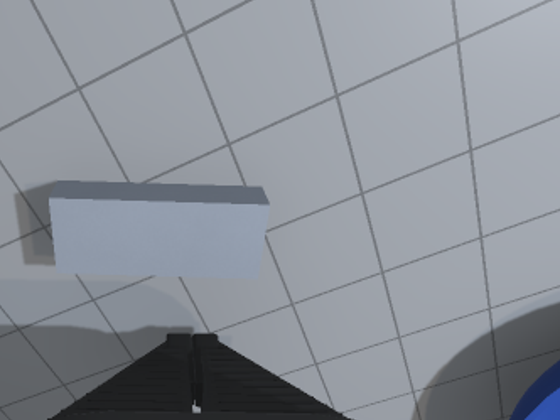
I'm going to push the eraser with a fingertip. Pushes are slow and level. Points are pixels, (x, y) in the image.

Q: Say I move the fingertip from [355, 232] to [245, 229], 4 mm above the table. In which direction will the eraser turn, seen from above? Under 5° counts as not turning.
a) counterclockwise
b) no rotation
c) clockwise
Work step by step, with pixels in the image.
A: In the image, it goes mostly left.
The center of mass is at [158, 230].
The push's line passes through the center of mass.
Pushing left, through the center of mass, slides it with almost no turn.
Answer: b
